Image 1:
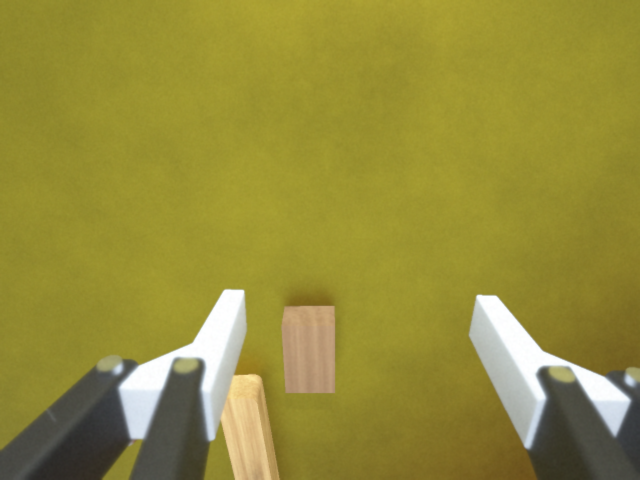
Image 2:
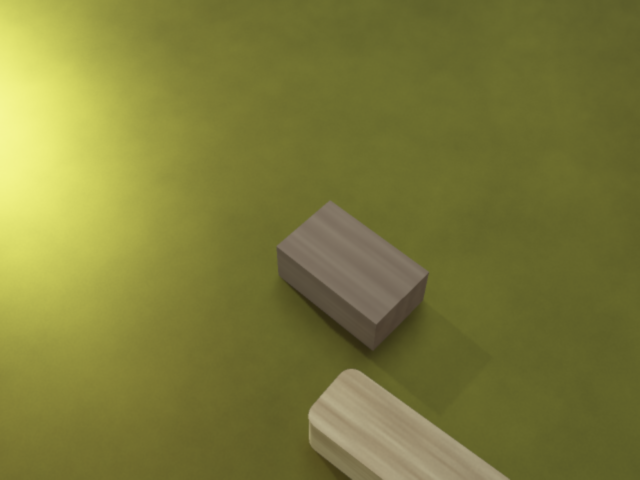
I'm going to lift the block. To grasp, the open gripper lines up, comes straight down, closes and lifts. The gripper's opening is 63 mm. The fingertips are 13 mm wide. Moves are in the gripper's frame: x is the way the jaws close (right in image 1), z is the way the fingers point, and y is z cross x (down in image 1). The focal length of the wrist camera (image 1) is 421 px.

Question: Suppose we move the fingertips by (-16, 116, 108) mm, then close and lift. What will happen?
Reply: The fingers miss it, and close on air.

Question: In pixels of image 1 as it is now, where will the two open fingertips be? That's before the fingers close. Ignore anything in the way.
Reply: (261, 368) and (361, 370)

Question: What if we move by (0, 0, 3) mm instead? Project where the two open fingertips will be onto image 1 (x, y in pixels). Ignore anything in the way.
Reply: (247, 305) and (469, 310)

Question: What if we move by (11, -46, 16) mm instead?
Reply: (288, 135) and (524, 139)
